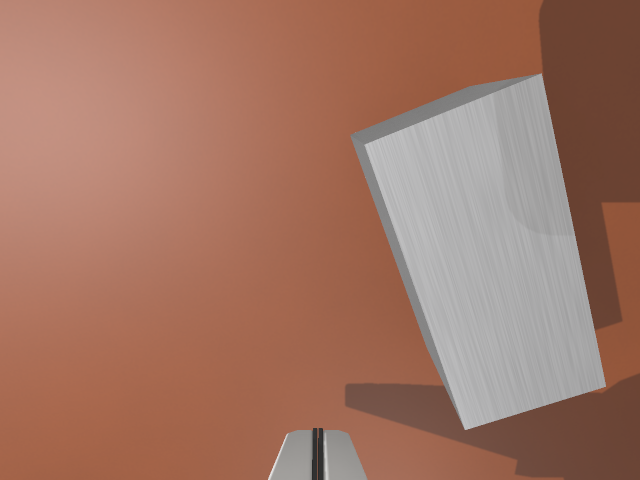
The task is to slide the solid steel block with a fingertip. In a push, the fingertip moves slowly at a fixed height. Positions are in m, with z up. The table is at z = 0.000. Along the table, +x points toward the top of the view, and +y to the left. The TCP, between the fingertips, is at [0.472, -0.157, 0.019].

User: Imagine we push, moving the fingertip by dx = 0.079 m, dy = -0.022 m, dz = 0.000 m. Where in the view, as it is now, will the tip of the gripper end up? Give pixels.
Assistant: [442, 83]

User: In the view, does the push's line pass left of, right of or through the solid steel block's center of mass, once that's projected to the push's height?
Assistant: Left of it

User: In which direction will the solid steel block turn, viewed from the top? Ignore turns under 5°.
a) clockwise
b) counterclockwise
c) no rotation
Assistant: a

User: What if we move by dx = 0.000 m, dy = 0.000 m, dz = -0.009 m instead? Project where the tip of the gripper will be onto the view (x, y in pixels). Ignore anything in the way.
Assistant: [317, 413]

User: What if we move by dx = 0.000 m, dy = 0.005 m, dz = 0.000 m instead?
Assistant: [298, 440]

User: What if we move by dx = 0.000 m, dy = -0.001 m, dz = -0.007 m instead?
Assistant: [322, 418]

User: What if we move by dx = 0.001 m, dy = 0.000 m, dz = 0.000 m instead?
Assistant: [317, 436]
